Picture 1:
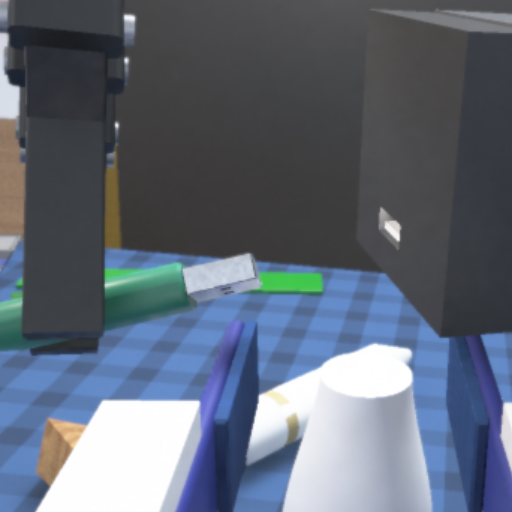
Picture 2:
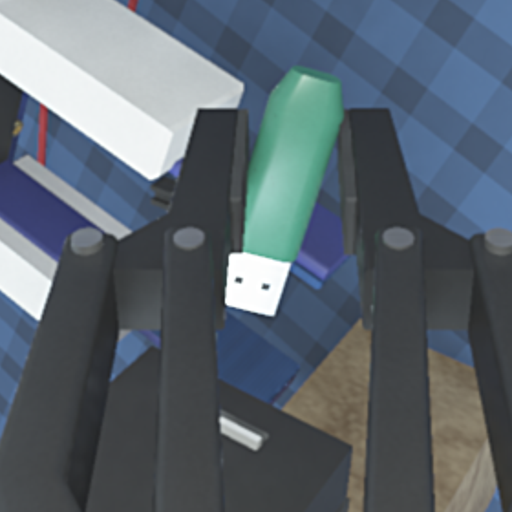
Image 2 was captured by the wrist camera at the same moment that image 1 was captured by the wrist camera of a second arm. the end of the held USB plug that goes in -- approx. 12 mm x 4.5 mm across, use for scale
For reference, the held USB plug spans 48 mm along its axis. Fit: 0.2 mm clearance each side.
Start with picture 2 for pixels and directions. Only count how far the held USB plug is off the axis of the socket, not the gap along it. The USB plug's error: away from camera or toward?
Away from the camera.
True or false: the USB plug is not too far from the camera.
False
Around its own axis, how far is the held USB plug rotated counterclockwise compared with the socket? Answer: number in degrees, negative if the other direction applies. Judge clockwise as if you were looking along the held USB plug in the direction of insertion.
31
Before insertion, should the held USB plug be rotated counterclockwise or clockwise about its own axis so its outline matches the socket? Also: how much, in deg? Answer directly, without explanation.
Clockwise, 31°
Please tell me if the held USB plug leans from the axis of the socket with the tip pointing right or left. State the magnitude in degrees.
Left, 13°
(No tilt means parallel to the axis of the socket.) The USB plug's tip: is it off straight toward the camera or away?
Toward, by 8°.
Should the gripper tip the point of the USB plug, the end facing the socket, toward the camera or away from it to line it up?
Away from it
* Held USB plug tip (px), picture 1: (256, 270)
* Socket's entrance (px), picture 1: (389, 227)
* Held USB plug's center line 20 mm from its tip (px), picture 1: (143, 297)
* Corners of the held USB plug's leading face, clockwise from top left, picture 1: (251, 252), (256, 264), (262, 287), (256, 278)
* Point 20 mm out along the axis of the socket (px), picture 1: (284, 231)
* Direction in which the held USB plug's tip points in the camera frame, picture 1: [0.97, -0.22, 0.13]
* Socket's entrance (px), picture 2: (236, 429)
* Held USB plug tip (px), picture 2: (244, 302)
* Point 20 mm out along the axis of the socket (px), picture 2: (241, 349)
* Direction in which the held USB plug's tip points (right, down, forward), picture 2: [-0.28, 0.92, 0.27]
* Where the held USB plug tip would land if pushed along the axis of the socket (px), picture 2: (238, 403)
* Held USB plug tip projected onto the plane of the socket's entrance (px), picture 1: (393, 263)
